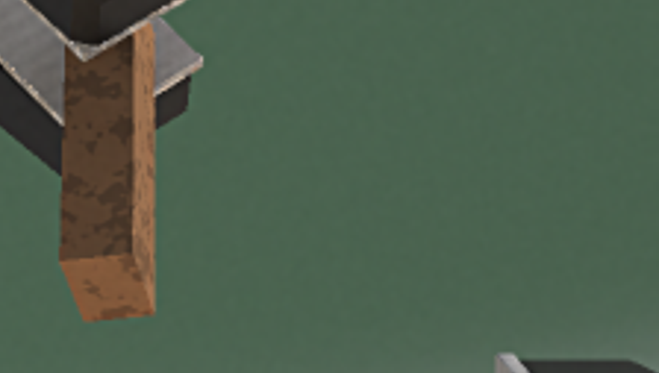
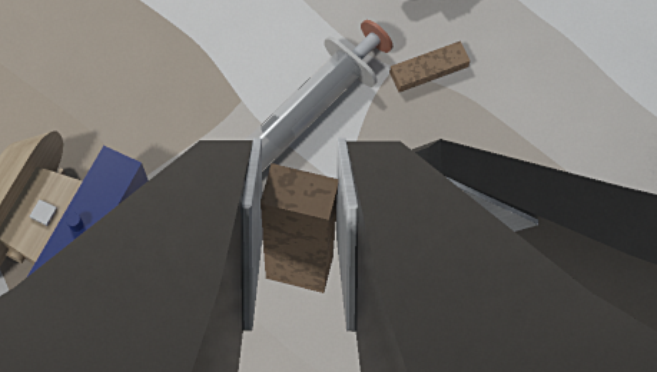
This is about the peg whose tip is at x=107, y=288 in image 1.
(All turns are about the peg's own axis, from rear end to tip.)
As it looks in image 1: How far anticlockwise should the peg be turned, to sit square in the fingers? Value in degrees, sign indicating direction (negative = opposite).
-14.3
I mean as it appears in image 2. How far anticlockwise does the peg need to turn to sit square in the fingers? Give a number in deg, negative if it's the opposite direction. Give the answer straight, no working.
14.3
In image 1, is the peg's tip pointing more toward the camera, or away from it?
toward
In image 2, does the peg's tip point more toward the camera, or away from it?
away
